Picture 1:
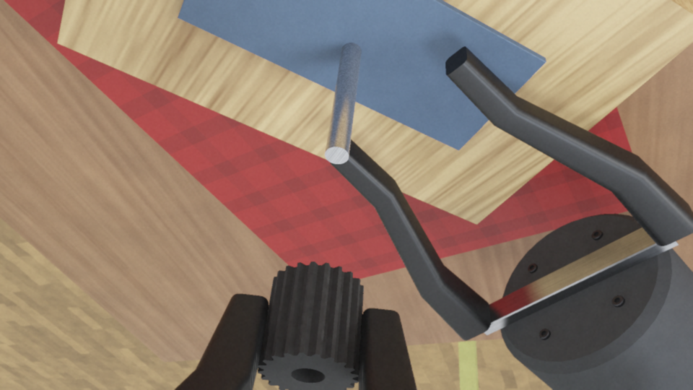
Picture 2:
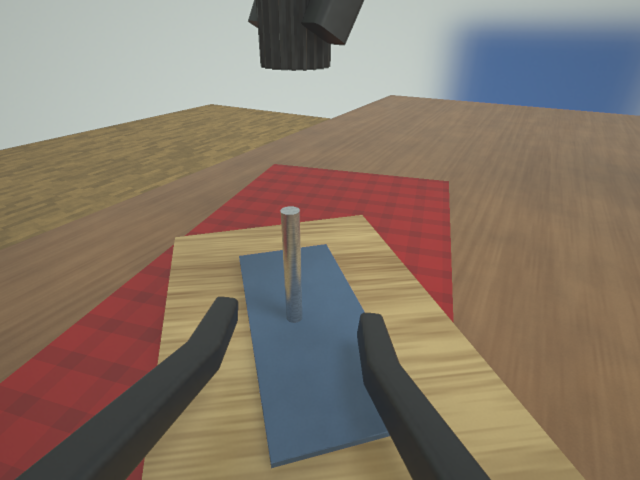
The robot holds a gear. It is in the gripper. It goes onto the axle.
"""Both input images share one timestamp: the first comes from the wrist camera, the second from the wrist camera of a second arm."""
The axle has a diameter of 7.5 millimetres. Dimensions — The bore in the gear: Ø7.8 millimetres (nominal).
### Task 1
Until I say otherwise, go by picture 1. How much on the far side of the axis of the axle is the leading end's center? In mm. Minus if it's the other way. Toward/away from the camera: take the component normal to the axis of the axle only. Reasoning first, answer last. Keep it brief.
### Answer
Picture 1: leading end at (318, 287), axle at (336, 155)
Picture 2: leading end at (295, 66), axle at (290, 210)
Let g be the gap along the axis, d the offset away from picture 1's camera, and s the offset to the right in picture 1
s ≈ 0.0 mm
In picture 1 it looks 33.4 mm out along the axis: 0.71 g + 0.7 d = 33.4
In picture 2 it looks 47.4 mm out along the axis: 0.9 g - 0.22 d - 0.36 s = 47.4
Solving: g = 51.5 mm, d = -4.6 mm
So: -4.6
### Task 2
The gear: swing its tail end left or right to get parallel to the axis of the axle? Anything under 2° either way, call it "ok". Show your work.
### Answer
Leading end at (318, 287)
20 mm back along its center line: (309, 361)
If it were straight, that would be at (307, 361)
The difference has a component of 1.9 px right
At about 4.34 px/mm, that's 1.9 / 4.34 = 0.4 mm
Its tail end leans asin(0.4 / 20) = 1° that way, so its leading end points left
So: ok
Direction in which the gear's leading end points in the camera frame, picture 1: [0.07, -0.76, 0.65]
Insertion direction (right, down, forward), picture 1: [0.09, -0.75, 0.66]
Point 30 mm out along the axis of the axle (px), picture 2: (287, 133)
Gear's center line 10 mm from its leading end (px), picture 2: (294, 31)
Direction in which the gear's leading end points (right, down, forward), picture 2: [-0.01, 0.85, 0.52]
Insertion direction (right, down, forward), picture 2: [0.00, 0.87, 0.50]
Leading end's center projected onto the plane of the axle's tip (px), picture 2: (299, 207)
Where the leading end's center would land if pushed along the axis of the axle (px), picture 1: (338, 145)
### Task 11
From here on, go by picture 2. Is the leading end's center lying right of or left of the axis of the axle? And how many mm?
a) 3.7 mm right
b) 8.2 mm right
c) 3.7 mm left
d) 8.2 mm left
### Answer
a
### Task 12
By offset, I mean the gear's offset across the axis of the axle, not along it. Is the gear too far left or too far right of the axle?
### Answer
right
